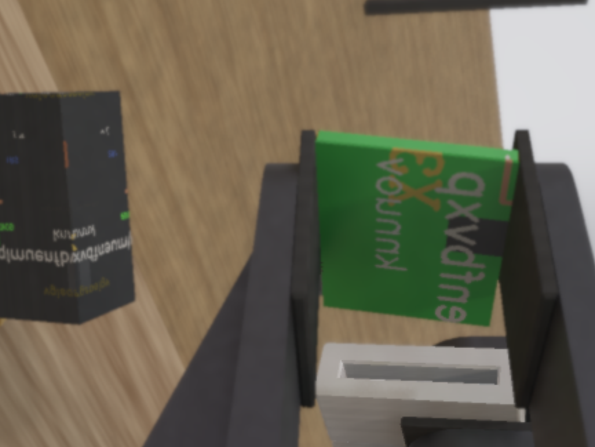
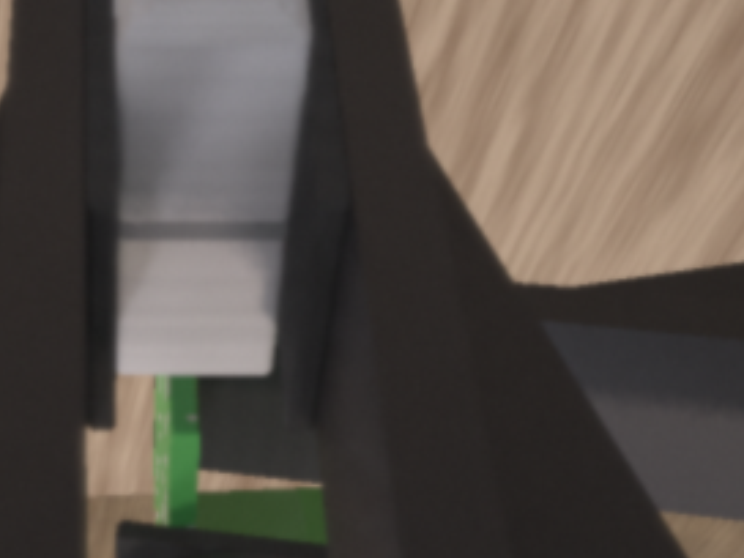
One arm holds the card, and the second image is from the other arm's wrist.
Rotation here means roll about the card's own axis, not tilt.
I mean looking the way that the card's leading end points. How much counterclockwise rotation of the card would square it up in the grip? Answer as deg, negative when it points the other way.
9
